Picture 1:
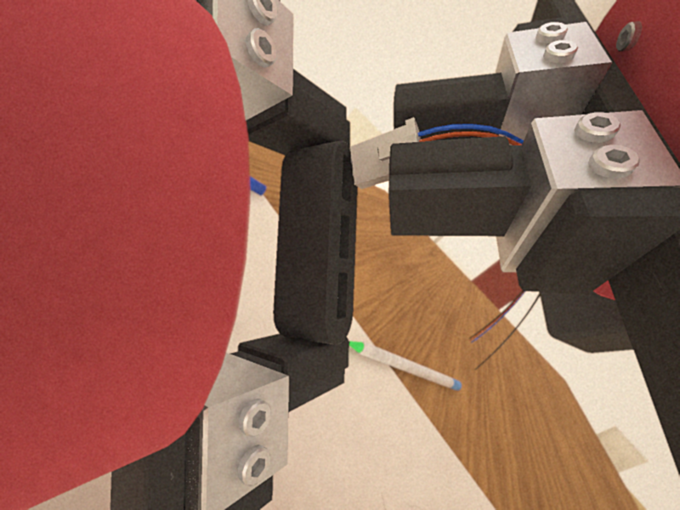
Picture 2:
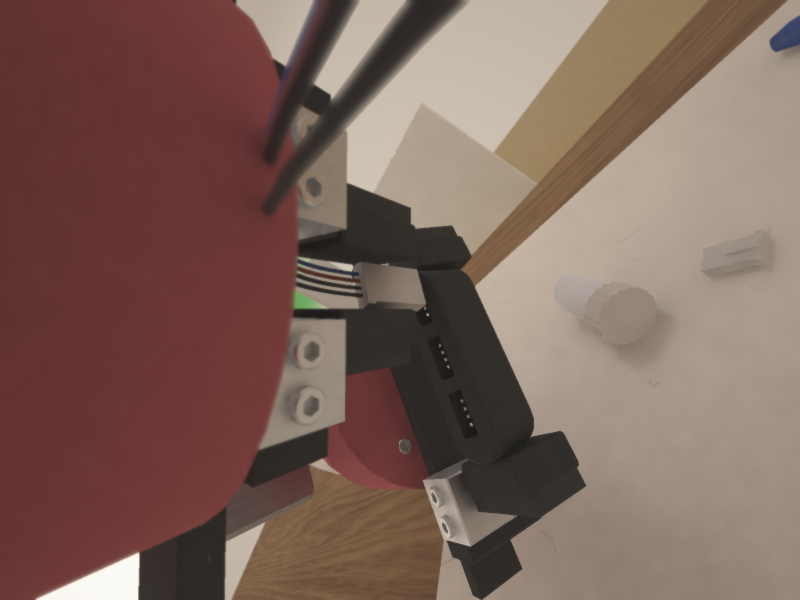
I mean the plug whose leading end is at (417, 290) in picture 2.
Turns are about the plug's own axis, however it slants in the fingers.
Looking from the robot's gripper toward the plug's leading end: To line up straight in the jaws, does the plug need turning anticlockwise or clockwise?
clockwise
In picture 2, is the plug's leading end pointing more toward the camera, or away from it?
away
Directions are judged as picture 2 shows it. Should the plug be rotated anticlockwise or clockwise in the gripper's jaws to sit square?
clockwise
